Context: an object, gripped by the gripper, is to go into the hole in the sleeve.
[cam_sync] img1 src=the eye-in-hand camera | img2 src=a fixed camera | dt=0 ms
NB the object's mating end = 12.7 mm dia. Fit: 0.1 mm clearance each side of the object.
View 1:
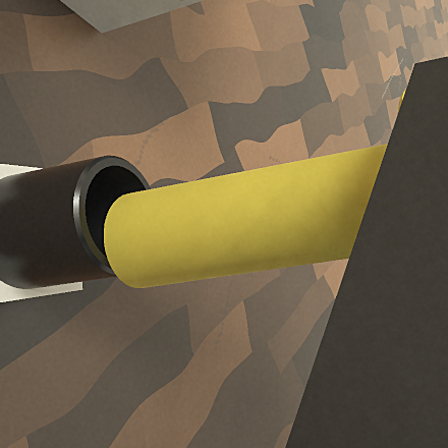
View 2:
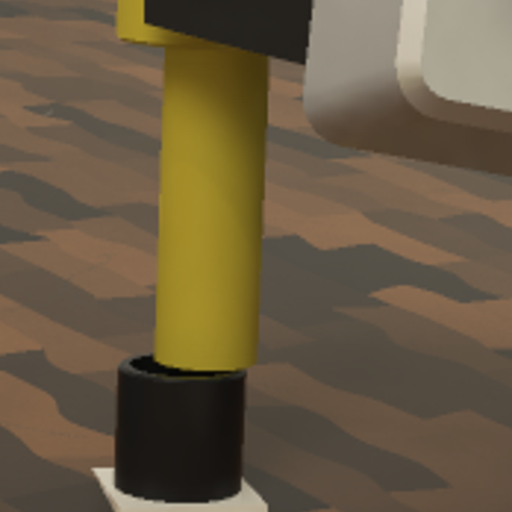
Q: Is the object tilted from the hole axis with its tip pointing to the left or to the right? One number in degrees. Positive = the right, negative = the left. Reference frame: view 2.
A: 0

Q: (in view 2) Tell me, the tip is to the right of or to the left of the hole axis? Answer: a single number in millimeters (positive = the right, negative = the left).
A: 3

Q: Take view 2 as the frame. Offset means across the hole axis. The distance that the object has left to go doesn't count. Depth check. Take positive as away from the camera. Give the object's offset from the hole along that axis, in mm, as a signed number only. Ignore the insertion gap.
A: +3

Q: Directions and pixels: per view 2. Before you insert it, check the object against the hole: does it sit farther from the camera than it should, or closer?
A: Farther
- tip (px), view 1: [137, 240]
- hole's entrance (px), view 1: [122, 214]
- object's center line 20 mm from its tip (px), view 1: [275, 217]
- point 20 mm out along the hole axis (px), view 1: [262, 189]
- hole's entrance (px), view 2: [182, 365]
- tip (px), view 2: [205, 359]
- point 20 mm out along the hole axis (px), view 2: [188, 202]
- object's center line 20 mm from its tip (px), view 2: [211, 198]
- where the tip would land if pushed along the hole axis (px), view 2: [205, 360]
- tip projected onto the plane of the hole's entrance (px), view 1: [136, 240]
